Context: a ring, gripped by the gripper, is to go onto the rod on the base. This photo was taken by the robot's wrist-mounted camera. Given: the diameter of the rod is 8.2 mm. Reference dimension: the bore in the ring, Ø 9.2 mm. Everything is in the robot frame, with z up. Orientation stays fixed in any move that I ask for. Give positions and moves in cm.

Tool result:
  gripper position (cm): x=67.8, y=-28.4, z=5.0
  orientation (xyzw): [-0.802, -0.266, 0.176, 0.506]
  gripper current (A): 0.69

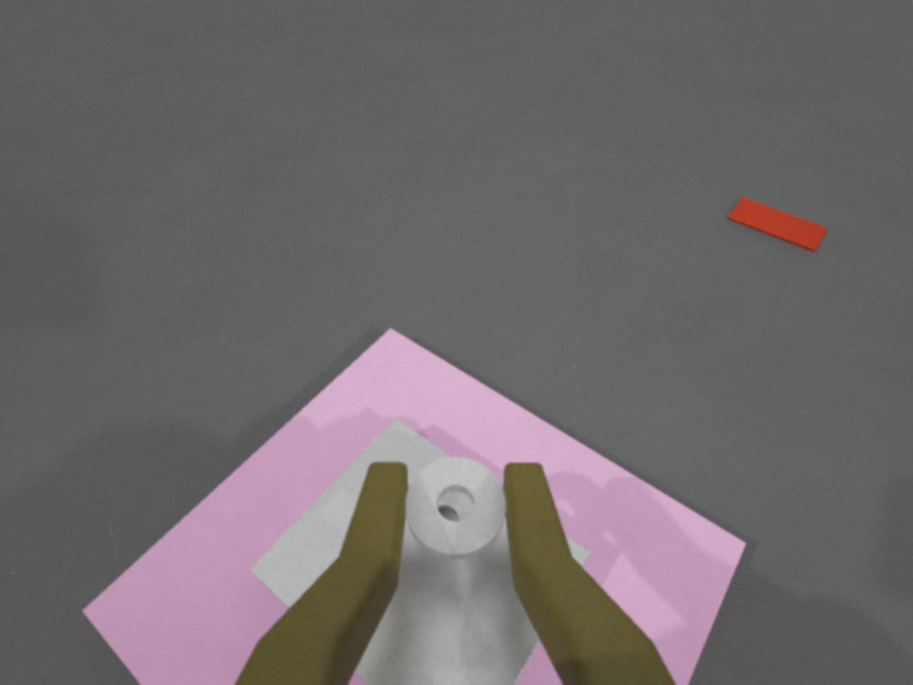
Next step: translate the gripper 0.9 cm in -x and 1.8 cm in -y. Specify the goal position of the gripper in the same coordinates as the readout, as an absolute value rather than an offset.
x=66.9, y=-30.2, z=5.0
